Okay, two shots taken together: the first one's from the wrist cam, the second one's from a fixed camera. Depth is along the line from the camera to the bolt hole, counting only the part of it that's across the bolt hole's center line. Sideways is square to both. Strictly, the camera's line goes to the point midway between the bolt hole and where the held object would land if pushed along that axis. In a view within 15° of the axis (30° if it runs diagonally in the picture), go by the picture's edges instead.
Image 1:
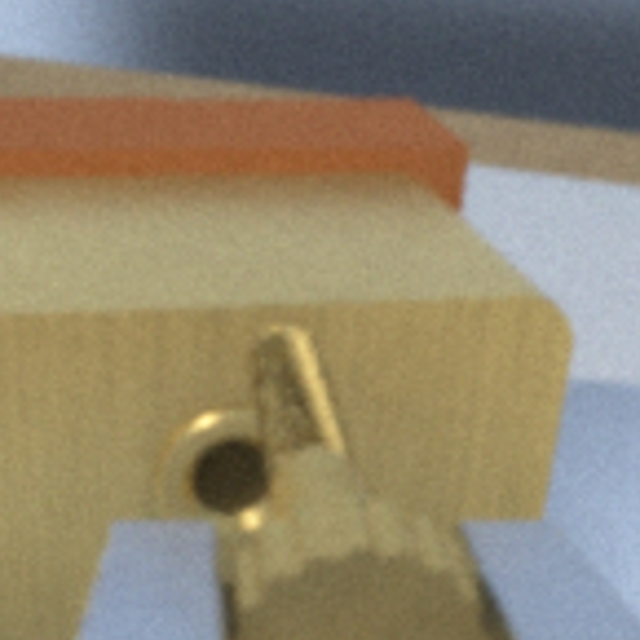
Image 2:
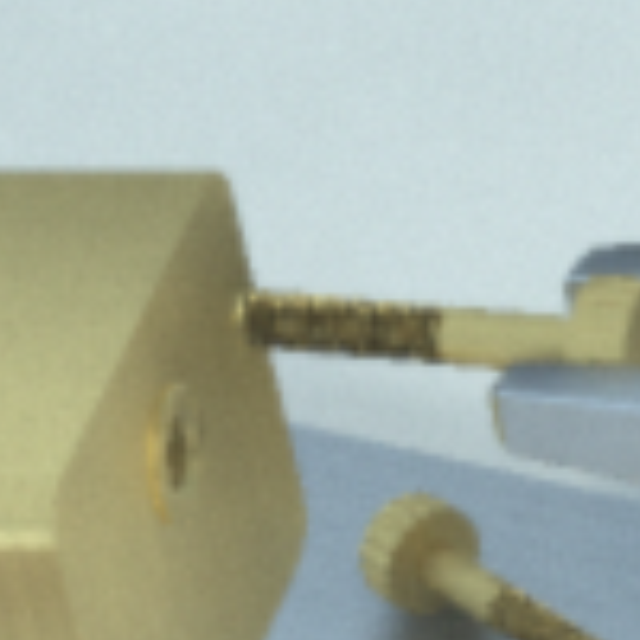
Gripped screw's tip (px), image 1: [285, 359]
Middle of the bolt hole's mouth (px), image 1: [235, 484]
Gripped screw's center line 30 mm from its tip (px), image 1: [330, 550]
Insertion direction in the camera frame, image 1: [-0.25, -0.56, 0.79]
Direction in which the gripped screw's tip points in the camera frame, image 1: [-0.11, -0.56, 0.82]
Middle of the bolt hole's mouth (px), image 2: [184, 455]
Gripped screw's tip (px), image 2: [247, 317]
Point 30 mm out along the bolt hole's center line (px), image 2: [478, 458]
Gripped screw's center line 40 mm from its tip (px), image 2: [628, 351]
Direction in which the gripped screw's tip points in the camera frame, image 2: [-0.97, -0.11, 0.24]
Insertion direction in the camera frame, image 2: [-0.99, -0.02, 0.12]
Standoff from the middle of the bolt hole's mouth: 9.2 mm
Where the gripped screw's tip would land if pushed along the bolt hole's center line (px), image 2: [156, 317]
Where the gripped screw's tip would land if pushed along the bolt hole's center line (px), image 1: [258, 316]
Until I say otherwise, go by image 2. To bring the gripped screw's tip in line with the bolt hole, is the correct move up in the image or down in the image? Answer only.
Down
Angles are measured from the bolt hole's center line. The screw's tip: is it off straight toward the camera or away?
Away, by 7°.
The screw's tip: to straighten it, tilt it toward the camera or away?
Toward, by 7°.
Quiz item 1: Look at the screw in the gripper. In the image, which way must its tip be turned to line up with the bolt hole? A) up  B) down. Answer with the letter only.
B
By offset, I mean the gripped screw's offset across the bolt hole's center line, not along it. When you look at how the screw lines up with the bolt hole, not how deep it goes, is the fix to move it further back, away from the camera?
Yes
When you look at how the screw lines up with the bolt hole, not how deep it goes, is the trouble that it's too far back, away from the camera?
No
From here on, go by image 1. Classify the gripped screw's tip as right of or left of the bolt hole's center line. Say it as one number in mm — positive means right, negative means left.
8.4
